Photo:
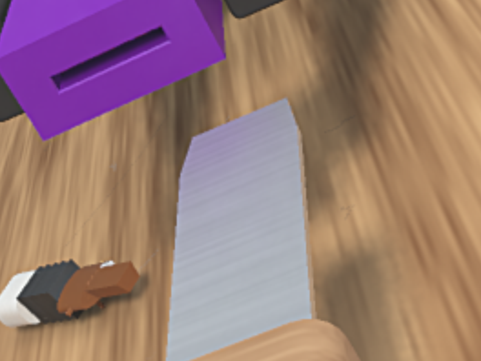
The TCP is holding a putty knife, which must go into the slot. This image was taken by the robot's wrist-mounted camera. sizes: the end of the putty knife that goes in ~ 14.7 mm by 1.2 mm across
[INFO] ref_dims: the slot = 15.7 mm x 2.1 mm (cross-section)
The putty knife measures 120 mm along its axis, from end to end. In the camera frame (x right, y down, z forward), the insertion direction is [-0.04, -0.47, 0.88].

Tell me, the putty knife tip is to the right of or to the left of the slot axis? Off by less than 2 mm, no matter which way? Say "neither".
Right
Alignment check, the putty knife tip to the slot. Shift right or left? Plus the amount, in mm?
Left, 16 mm
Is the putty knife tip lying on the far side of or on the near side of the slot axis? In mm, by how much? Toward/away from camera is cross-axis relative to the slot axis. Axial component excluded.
Far side, 2 mm
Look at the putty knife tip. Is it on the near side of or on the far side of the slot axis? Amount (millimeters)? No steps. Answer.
Far side, 2 mm
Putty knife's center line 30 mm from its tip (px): (240, 273)
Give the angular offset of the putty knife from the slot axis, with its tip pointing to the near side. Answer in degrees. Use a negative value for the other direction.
3
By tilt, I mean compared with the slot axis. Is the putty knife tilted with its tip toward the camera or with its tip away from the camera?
It's tilted 3° with its tip toward the camera.
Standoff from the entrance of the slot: 12 mm
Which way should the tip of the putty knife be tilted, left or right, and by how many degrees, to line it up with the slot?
Left, 2 degrees
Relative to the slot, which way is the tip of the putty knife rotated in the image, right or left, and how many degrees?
Right, 2 degrees
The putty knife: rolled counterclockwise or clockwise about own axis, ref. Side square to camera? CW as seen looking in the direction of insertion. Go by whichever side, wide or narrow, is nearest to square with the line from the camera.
Counterclockwise
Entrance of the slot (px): (109, 59)
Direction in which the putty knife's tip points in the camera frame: [0.00, -0.51, 0.86]
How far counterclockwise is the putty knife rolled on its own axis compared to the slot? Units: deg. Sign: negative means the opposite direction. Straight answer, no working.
1
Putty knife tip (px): (240, 119)
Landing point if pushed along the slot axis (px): (236, 76)
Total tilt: 4 degrees
